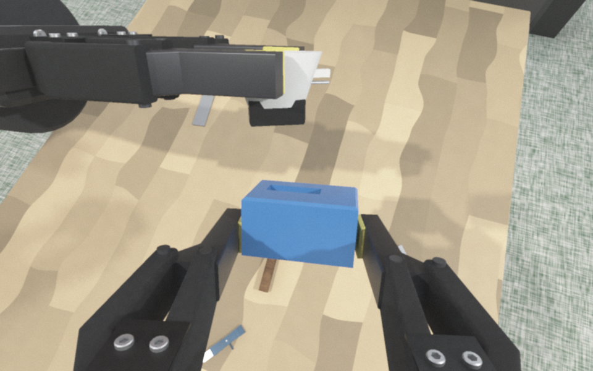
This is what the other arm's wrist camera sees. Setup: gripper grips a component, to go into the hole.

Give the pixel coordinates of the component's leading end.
(276, 123)
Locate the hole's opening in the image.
(294, 189)
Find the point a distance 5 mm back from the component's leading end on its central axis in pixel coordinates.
(276, 111)
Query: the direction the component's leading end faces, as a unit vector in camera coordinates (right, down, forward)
[-0.01, 0.90, 0.43]
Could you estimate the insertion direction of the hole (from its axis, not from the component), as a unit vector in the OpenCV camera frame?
[-0.04, 0.96, 0.28]
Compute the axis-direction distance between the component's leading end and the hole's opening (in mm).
31
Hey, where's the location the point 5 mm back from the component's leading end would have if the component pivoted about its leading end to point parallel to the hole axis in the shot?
(277, 111)
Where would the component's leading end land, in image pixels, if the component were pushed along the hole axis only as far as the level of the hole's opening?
(275, 190)
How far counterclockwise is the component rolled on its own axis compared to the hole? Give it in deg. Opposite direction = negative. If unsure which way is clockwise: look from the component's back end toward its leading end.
20
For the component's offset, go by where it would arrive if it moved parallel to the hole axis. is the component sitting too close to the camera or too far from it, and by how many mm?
too close to the camera, 3 mm
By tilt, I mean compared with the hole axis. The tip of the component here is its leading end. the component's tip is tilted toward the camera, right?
no
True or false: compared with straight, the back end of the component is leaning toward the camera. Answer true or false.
true
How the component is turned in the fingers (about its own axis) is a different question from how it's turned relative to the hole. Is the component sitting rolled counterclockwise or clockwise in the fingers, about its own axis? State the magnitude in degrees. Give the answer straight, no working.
26° counterclockwise
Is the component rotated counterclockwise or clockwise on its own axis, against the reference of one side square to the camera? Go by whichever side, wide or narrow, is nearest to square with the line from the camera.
Counterclockwise
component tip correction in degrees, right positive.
-2
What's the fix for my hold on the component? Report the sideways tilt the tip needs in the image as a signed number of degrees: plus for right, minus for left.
-2°
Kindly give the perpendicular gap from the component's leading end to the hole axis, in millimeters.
9
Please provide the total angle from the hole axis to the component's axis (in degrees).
10
